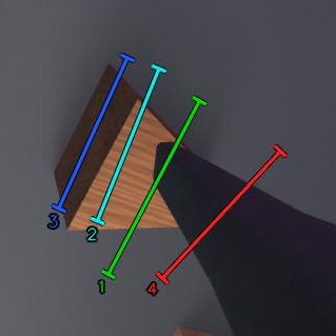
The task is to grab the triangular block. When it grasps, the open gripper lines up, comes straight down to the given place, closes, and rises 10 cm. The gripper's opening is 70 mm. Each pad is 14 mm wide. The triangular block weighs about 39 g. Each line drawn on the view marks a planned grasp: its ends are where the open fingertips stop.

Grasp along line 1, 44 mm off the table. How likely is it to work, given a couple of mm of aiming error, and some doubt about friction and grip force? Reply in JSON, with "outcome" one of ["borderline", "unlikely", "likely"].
{"outcome": "unlikely"}
